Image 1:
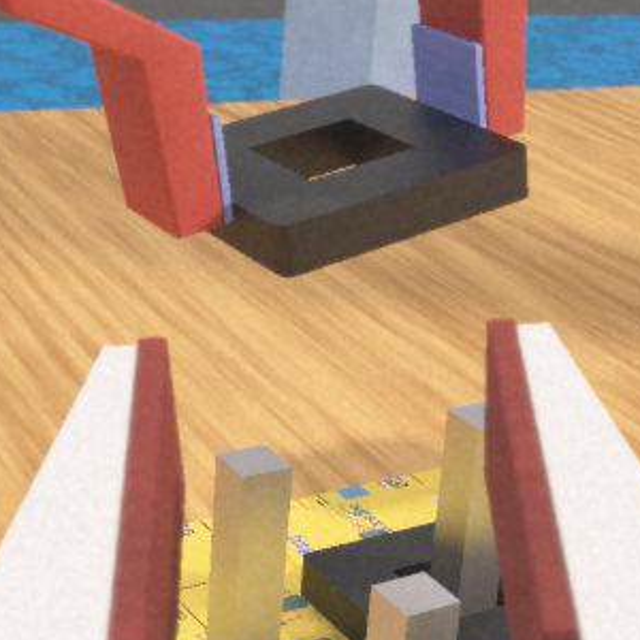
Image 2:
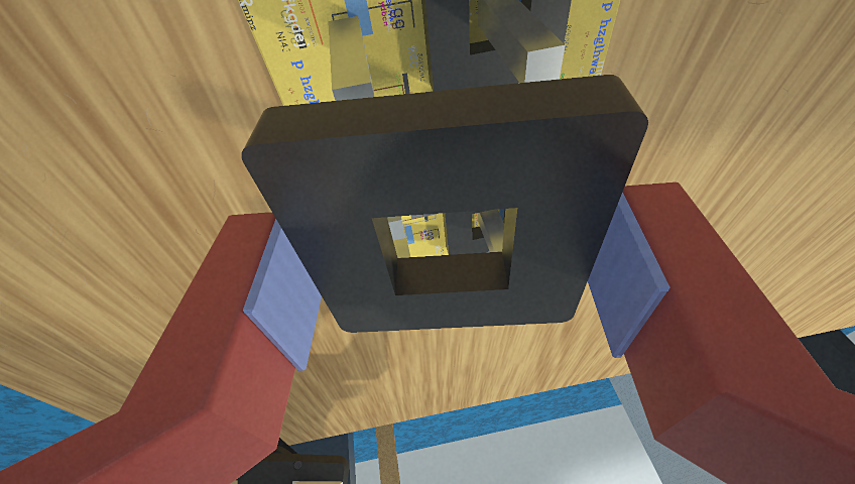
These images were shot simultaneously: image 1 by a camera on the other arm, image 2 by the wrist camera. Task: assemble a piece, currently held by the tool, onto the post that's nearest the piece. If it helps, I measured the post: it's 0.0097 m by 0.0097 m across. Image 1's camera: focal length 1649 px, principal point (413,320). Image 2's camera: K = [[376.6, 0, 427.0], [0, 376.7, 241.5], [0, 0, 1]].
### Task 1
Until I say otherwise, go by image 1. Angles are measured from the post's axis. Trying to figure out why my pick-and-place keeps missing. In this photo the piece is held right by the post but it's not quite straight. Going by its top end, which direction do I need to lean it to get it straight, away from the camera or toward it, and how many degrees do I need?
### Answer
Away from the camera, 5.2°
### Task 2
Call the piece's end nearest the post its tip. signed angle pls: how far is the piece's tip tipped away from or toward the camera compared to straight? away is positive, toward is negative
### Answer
+5.2°
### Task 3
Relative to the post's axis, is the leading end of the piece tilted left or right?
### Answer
right
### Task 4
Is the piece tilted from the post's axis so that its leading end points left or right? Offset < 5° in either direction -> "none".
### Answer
right
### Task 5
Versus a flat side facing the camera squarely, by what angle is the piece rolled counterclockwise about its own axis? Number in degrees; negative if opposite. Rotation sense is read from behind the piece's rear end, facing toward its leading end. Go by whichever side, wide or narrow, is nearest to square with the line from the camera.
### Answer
29.8
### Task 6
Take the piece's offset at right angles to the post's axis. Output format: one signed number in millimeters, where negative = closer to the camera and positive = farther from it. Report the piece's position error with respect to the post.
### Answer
8
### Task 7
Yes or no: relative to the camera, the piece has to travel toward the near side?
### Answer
Yes
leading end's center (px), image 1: (335,196)
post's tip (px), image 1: (254,460)
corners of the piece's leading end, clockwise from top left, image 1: (145,195), (376,127), (534,197), (284,281)
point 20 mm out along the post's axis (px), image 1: (261,353)
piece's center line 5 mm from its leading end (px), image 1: (332,168)
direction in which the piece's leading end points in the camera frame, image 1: [0.07, 0.90, 0.44]
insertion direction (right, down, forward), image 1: [-0.09, 0.93, 0.35]
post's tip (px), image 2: (356,104)
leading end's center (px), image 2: (446,218)
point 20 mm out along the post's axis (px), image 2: (362,150)
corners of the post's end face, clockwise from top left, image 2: (331,89), (371,82), (378,117), (342,124)
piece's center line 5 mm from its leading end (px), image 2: (447,240)
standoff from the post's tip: 46 mm
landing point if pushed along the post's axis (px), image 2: (406,90)
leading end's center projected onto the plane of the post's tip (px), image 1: (316,445)
